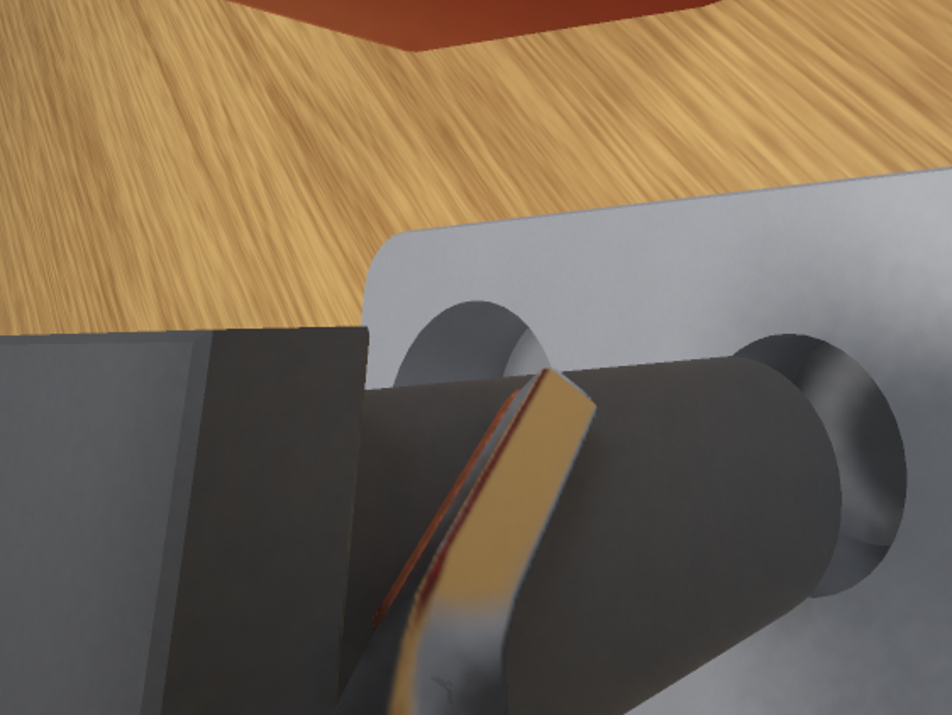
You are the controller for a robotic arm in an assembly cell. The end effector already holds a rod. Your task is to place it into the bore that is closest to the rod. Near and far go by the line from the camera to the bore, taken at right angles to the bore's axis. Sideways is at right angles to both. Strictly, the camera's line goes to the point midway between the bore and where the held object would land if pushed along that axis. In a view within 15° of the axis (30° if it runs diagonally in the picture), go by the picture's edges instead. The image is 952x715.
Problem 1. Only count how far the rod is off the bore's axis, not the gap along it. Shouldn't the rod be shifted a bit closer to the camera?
Yes
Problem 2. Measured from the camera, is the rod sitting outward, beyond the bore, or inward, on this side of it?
Outward
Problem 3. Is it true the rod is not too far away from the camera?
No
